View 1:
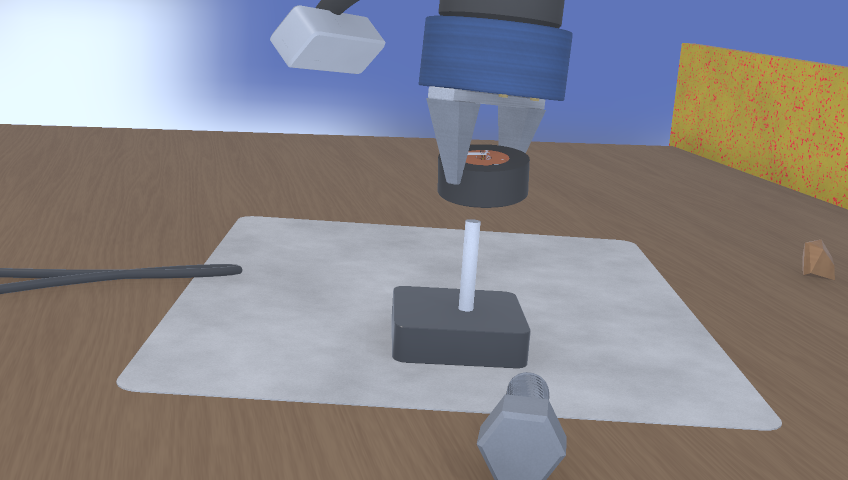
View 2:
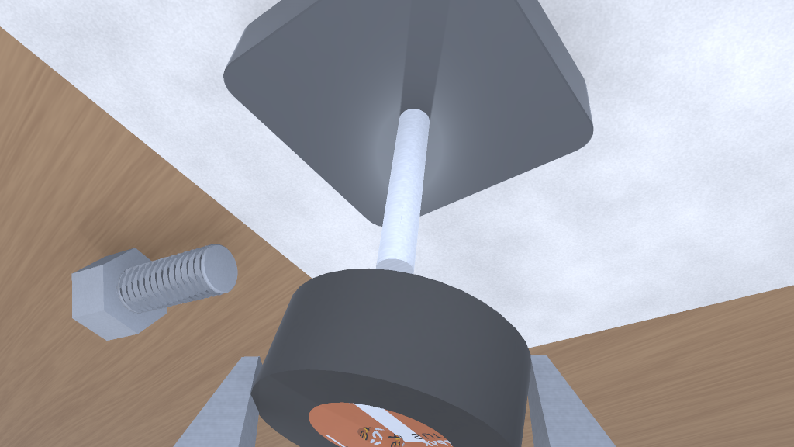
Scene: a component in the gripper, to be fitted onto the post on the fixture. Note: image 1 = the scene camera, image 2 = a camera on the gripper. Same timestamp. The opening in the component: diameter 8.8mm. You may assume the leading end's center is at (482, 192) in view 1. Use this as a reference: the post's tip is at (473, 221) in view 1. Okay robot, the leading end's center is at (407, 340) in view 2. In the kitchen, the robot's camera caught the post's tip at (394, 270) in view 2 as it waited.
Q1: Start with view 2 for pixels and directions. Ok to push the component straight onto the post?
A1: Not yet. Tilt the component's back end 8° right and 2° to the near side, pivoting on its leading end. Shift the component 0.4 cm left and 0.2 cm to the near side. Then slide it straight on.
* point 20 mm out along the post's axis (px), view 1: (475, 185)
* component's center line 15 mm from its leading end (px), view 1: (483, 166)
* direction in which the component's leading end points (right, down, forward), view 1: [-0.01, 0.93, 0.37]
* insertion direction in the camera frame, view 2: [0.09, -0.75, 0.65]
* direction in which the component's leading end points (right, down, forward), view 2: [0.24, -0.75, 0.61]
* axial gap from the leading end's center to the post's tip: 1.6 cm
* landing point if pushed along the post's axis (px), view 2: (414, 278)
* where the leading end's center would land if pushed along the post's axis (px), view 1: (480, 220)
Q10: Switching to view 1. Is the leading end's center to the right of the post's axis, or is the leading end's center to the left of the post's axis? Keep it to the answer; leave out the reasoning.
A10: right
